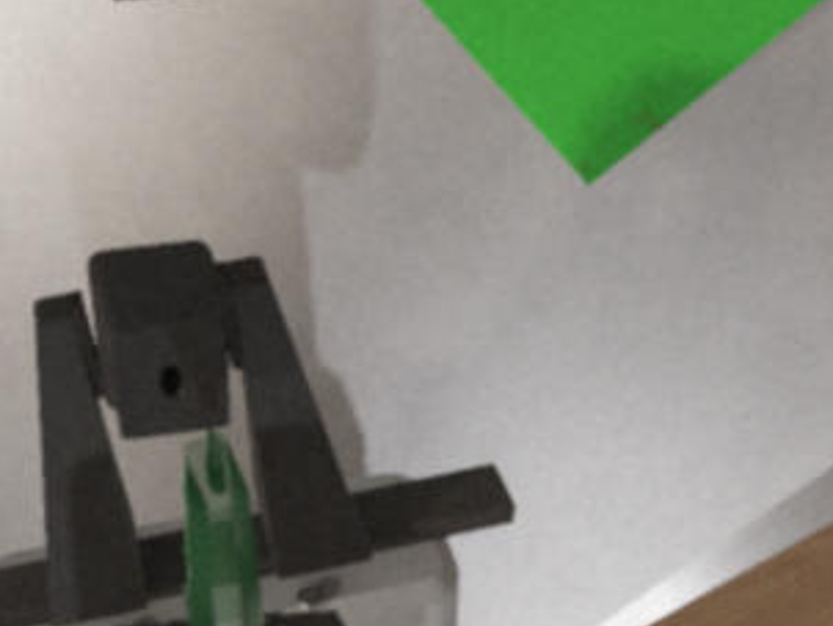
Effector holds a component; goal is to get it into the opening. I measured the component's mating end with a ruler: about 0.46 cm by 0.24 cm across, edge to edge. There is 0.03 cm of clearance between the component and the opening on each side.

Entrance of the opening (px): (172, 381)
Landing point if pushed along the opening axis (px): (209, 426)
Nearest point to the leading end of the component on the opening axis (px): (175, 397)
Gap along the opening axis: 4.0 mm
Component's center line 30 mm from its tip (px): (223, 566)

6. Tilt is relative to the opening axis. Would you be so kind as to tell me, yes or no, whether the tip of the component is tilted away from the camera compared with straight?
Yes

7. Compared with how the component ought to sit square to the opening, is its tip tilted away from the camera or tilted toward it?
Away from the camera

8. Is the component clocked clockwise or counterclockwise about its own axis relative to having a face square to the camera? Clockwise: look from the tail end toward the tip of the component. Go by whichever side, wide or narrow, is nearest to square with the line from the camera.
Counterclockwise
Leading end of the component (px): (214, 442)

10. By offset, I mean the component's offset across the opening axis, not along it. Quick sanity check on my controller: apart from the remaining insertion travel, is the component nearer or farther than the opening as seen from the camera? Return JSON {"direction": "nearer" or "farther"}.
{"direction": "farther"}

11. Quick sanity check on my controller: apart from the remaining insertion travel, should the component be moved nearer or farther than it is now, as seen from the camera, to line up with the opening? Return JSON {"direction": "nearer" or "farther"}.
{"direction": "nearer"}
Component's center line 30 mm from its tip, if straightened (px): (254, 587)
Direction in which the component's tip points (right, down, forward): [-0.06, -0.45, 0.89]

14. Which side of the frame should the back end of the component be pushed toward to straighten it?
Right

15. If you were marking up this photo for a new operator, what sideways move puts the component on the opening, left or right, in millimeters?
Left, 3.5 mm

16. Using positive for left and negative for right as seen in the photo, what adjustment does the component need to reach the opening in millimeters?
+3.5 mm
